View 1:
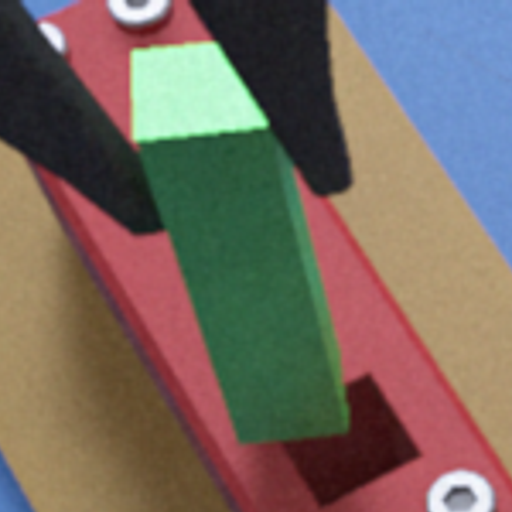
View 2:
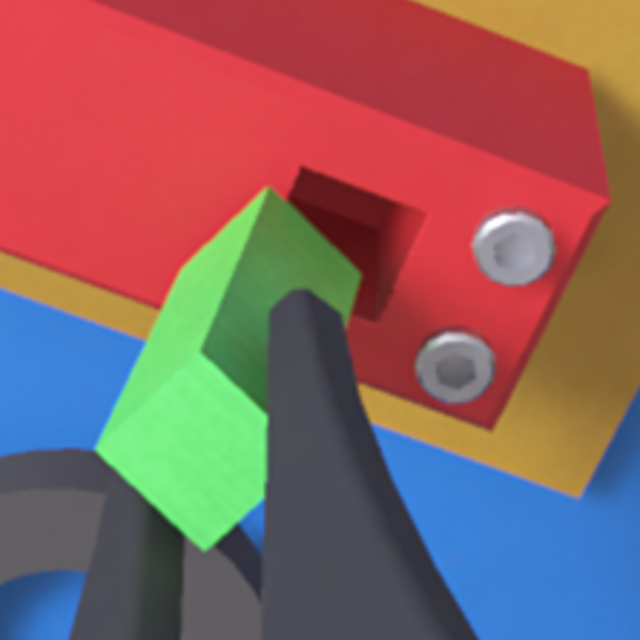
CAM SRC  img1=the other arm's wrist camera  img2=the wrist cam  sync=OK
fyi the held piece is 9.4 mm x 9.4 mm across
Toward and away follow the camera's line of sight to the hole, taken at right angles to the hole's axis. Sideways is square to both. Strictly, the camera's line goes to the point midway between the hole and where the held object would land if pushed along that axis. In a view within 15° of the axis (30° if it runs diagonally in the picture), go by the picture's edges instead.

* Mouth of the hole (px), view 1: (345, 439)
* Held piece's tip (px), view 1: (290, 398)
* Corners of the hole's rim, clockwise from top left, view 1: (268, 423), (369, 372), (422, 455), (320, 508)
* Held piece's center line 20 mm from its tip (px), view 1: (238, 222)
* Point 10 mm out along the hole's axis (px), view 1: (320, 374)
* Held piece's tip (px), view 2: (271, 271)
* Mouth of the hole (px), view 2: (339, 247)
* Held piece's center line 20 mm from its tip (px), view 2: (232, 373)
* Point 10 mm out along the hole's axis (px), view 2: (336, 311)
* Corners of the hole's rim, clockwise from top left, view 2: (302, 167), (428, 214), (376, 324), (252, 279)
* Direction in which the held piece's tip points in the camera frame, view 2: [0.10, -0.31, 0.94]
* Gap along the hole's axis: 2.8 mm
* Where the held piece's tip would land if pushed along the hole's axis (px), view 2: (272, 254)
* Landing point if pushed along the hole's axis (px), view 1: (297, 415)
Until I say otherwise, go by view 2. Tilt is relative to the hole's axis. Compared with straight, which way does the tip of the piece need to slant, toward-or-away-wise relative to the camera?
Toward the camera
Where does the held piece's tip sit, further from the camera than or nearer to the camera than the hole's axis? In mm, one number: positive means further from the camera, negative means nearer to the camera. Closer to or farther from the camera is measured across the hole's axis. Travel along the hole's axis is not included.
1.0
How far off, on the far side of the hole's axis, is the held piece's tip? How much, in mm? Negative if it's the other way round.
1.0
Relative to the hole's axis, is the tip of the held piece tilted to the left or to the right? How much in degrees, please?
5 degrees right
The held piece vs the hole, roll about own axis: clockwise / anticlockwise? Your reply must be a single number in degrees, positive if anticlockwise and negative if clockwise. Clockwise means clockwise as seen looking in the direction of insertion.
-22
